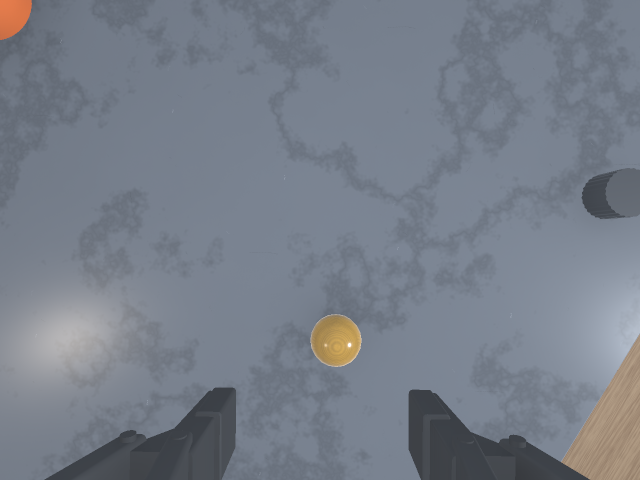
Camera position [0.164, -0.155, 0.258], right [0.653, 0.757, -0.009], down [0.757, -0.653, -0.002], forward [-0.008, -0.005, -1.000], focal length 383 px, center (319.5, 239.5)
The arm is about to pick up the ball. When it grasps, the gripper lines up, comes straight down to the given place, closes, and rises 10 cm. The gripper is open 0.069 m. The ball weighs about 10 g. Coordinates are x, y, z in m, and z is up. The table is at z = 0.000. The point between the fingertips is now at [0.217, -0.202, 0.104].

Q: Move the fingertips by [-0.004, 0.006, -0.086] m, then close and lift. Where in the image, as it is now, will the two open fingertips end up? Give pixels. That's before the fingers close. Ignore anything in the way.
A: [270, 343] and [380, 344]

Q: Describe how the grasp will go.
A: It's held firmly, and lifts cleanly.
